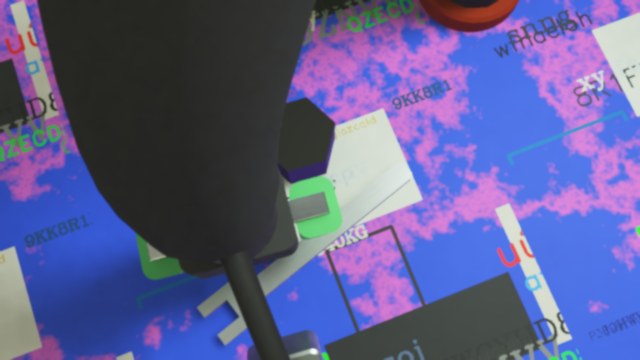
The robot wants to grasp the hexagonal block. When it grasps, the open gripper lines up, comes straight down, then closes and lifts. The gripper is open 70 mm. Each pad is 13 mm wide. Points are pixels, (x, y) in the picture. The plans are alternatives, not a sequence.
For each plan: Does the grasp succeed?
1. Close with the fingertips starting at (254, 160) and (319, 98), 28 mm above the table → Yes
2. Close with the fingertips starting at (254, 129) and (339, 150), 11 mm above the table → Yes
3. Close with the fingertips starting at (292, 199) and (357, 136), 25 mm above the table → No
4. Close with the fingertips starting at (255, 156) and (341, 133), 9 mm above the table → Yes
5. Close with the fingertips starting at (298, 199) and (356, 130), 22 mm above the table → No
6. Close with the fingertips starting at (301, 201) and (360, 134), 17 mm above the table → No
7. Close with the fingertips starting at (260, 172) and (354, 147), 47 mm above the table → No
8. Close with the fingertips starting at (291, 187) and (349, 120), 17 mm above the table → Yes
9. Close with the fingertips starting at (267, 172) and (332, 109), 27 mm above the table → Yes
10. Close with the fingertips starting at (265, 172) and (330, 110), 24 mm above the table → Yes
